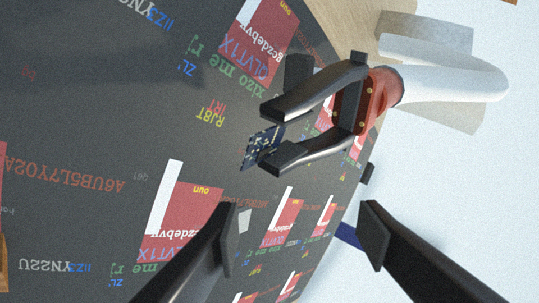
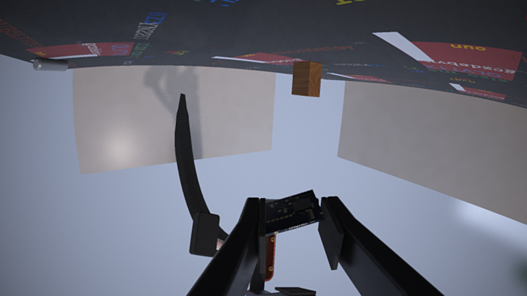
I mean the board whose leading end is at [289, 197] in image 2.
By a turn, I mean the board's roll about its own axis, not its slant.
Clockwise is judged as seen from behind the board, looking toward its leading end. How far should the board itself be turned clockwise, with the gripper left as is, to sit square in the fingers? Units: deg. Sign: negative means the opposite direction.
18
